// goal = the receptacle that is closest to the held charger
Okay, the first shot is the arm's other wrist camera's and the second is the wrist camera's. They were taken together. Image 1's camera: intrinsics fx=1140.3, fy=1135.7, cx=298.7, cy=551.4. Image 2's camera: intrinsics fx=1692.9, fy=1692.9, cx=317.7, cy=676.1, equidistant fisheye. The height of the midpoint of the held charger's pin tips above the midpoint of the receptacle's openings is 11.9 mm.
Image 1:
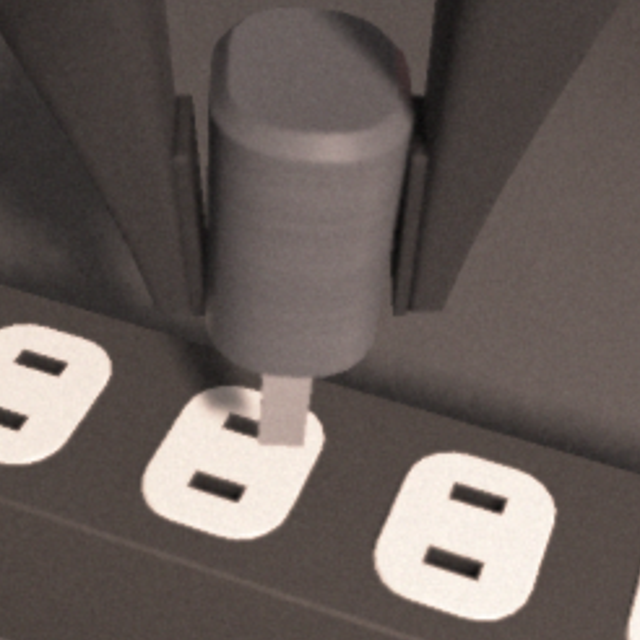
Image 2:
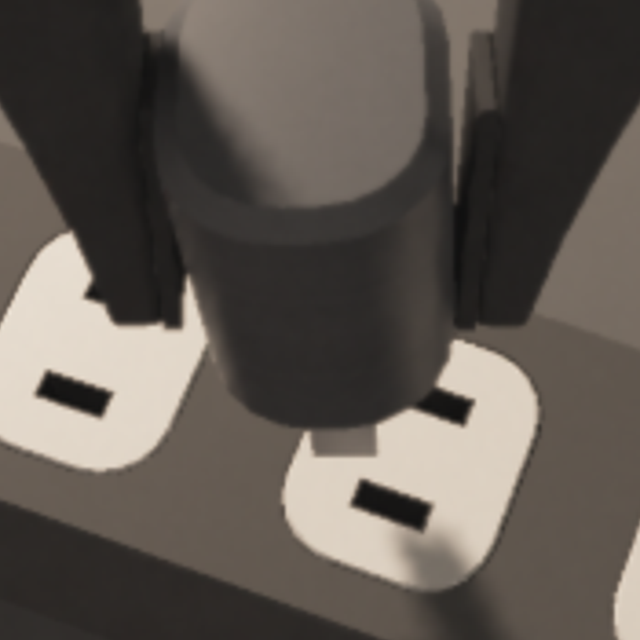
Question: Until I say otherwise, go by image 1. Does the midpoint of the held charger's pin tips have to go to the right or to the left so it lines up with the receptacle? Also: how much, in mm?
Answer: 7 mm left

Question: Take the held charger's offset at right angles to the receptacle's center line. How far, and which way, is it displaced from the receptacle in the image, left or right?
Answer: 7 mm right

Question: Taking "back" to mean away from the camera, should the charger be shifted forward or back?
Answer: back

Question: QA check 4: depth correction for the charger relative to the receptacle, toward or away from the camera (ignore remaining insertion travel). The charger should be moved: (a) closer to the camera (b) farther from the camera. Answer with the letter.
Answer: b

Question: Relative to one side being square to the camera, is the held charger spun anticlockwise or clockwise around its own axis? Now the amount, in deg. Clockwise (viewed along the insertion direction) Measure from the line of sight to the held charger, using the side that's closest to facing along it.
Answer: 3° anticlockwise

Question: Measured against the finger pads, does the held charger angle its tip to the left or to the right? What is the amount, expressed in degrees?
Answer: 4° left

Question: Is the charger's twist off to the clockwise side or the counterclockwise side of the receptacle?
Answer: counterclockwise

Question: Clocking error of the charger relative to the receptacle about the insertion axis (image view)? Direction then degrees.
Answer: CCW 21 deg

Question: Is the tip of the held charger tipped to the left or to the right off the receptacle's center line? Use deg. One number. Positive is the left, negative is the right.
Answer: 3
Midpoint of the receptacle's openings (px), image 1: (234, 456)
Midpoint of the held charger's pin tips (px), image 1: (281, 409)
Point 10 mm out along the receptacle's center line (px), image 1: (232, 410)
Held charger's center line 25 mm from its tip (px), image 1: (293, 272)
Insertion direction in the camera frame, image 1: [-0.03, 0.59, 0.80]
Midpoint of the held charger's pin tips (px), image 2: (345, 392)
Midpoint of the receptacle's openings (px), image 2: (413, 452)
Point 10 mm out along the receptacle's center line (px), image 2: (415, 413)
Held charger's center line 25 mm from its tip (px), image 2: (327, 265)
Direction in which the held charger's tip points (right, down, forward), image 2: [0.08, 0.28, 0.96]
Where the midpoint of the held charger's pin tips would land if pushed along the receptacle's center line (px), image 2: (346, 440)
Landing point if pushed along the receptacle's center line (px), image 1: (280, 464)

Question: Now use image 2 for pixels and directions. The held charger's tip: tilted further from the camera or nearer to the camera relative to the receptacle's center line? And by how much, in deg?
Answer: 1° nearer
